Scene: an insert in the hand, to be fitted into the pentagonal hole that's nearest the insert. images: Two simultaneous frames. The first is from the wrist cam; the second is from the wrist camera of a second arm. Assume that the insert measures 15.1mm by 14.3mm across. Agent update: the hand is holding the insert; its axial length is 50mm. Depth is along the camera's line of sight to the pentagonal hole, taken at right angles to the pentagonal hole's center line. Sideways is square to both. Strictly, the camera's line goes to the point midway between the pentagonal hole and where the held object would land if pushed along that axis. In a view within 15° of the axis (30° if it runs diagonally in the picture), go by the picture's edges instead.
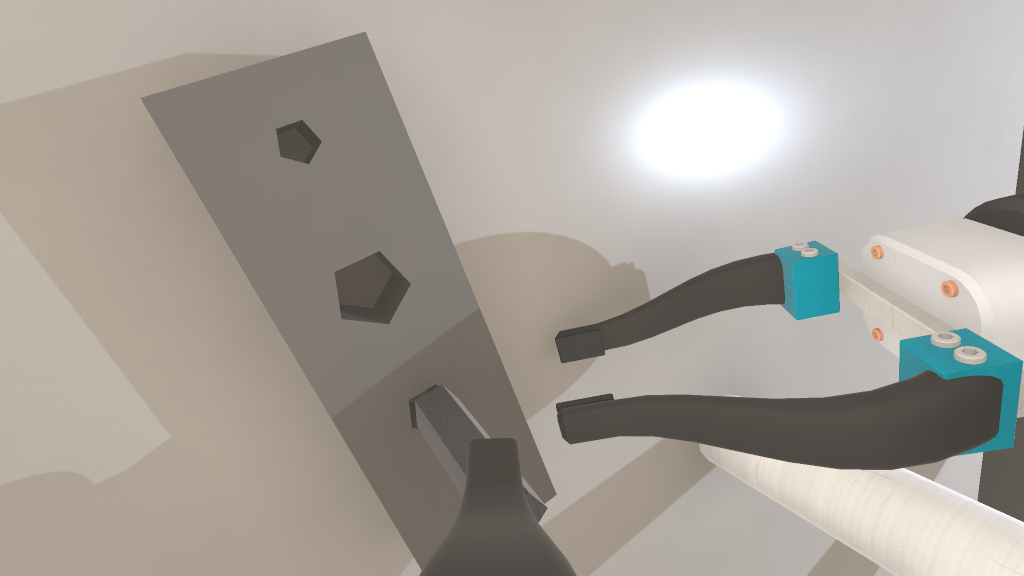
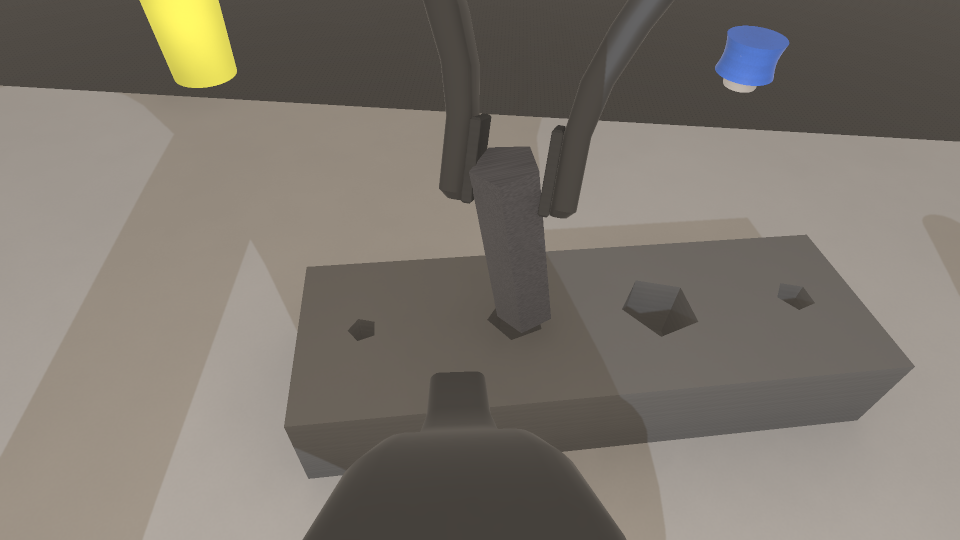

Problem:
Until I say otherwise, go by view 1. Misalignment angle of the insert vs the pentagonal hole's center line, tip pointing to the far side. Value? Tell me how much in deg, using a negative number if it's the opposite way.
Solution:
-10
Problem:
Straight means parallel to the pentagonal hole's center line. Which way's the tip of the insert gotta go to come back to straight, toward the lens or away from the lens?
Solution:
Away
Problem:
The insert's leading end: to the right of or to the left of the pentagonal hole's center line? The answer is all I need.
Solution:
right
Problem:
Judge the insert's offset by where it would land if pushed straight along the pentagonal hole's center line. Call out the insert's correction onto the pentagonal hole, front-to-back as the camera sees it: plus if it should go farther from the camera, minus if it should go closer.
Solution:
+2 mm
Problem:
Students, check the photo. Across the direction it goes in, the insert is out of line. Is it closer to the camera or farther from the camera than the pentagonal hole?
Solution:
Closer
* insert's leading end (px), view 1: [435, 406]
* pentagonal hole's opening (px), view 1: [430, 408]
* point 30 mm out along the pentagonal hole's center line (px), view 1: [466, 453]
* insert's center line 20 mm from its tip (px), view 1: [463, 444]
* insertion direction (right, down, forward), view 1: [-0.46, -0.18, 0.87]
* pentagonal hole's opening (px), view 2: [515, 317]
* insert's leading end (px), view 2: [524, 310]
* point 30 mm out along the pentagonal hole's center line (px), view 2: [525, 240]
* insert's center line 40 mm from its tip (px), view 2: [509, 200]
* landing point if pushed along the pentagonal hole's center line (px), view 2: [523, 320]
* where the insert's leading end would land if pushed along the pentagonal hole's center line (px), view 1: [431, 401]
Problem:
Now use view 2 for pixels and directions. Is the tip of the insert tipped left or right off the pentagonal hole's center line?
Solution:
right
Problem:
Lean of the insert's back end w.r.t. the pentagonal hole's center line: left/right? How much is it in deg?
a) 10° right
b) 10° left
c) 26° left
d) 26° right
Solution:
b
